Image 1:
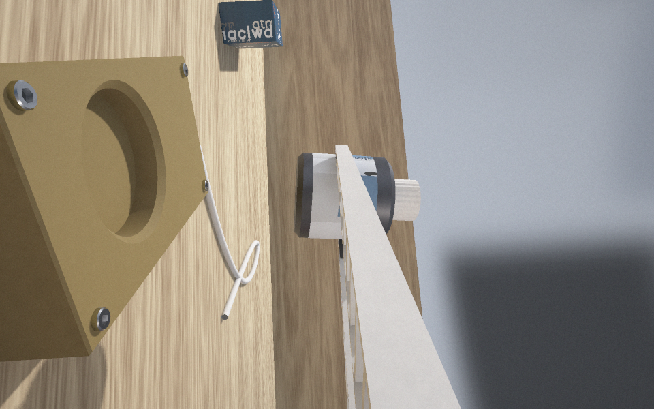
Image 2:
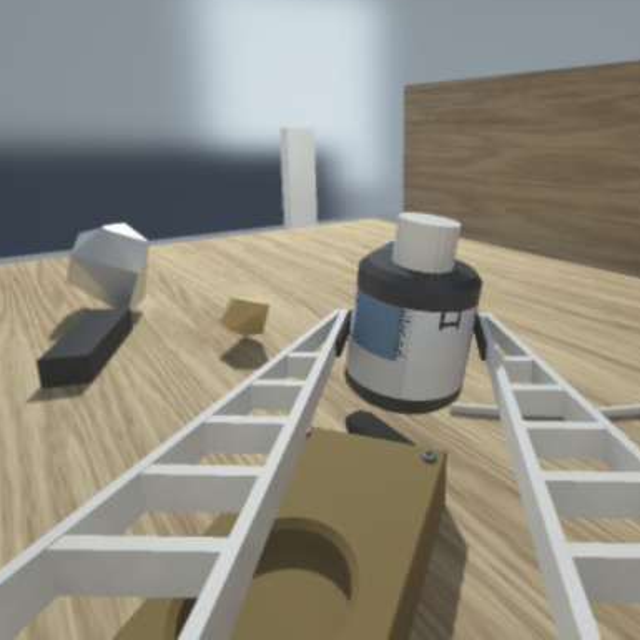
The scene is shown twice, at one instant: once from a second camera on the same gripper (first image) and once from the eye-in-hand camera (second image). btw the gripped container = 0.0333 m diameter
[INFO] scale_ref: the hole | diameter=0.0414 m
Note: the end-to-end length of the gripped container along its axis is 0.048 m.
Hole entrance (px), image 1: [132, 163]
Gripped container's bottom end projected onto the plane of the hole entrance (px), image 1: [185, 201]
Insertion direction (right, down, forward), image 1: [-1.00, 0.06, -0.02]

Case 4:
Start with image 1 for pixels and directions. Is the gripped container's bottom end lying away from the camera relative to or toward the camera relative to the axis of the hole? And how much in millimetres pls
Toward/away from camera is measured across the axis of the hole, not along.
39 mm away
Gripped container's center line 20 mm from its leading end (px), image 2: [413, 318]
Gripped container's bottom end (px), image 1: [295, 194]

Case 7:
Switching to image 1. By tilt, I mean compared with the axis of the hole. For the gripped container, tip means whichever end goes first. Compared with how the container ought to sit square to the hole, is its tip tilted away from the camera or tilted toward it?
Toward it
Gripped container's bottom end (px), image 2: [402, 383]

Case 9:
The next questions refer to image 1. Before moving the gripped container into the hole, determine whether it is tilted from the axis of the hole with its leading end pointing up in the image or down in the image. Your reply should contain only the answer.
Up

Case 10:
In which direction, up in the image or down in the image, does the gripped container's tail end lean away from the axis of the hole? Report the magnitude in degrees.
6.4 degrees down
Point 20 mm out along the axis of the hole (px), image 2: [263, 524]
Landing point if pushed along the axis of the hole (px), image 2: [400, 511]
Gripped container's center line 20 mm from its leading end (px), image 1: [346, 197]
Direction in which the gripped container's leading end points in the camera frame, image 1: [-0.99, -0.05, -0.11]
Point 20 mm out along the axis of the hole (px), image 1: [203, 159]
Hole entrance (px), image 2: [267, 590]

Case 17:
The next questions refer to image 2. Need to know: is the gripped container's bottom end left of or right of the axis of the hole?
Right

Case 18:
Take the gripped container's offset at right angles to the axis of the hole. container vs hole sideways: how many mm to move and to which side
36 mm, left

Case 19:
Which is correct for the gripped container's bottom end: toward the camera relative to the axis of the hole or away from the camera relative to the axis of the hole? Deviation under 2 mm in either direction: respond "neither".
Away
